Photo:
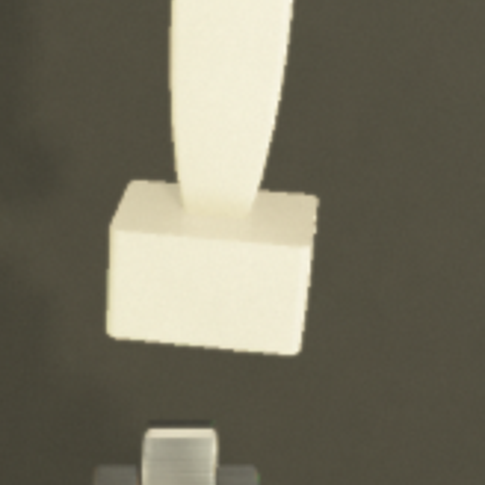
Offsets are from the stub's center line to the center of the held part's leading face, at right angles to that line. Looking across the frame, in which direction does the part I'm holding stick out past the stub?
To the right.
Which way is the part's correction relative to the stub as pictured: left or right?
Left
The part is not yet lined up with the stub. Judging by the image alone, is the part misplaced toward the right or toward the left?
Toward the right
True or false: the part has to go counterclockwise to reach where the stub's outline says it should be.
True.
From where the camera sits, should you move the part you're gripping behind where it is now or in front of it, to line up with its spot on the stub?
Behind
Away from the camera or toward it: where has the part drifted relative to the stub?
Toward it
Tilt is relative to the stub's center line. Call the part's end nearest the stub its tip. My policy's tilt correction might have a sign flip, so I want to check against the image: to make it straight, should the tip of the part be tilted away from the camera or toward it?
The tip should be tilted away from the camera.
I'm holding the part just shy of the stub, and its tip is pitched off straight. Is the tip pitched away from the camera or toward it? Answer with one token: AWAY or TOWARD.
TOWARD
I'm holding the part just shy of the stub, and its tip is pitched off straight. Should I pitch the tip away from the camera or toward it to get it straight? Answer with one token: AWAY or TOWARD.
AWAY
